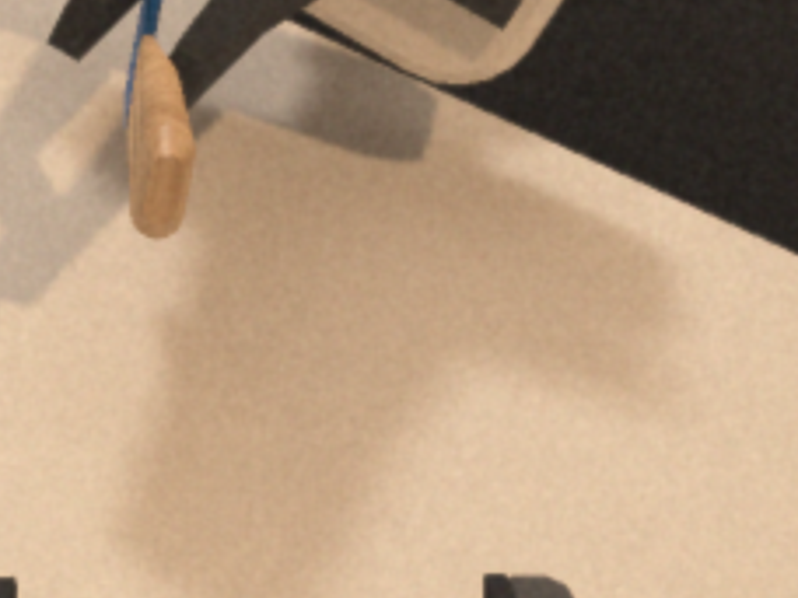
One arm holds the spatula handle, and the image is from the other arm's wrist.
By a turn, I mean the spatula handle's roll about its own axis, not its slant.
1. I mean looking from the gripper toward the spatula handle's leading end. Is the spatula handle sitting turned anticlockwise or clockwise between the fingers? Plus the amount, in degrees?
20 deg clockwise
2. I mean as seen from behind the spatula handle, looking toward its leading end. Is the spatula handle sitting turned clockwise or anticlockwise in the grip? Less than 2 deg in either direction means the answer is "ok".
Clockwise
